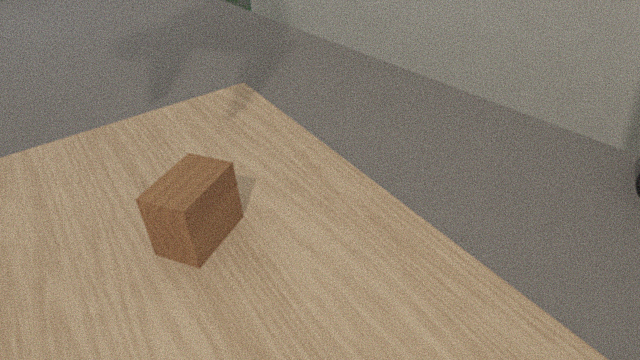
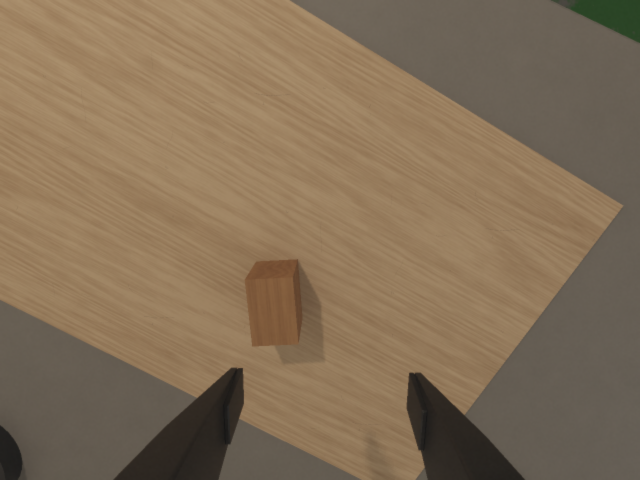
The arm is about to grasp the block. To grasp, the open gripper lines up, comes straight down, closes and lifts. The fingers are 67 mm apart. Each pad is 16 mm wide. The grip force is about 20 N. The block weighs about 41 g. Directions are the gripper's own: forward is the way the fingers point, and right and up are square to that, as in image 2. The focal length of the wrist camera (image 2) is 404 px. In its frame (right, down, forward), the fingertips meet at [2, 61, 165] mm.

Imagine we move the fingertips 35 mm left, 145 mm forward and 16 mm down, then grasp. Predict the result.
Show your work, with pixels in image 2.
Open fingertips: [238, 292] and [324, 294]
Their height above the table: 6 mm
Way in: clear.
The fingers overlap it by 37 mm from their tips.
Width at the pads: 33 mm
Once gripped, the pads press on it head-on.
Weight: about 41 g
Center of mass: [276, 300], 1 mm horizontally from the middle of where it's gripped
The pads can hold that.
Answer: It's held firmly, and lifts cleanly.

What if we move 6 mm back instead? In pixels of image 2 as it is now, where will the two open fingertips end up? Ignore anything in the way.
[240, 394] and [410, 399]

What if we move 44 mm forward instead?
[261, 335] and [391, 339]
